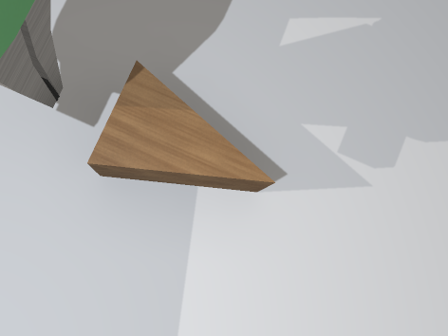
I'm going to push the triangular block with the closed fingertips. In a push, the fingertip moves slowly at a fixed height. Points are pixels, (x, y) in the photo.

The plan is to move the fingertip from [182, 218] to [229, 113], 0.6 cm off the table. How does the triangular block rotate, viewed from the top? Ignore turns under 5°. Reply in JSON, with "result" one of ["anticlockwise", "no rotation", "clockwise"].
{"result": "anticlockwise"}
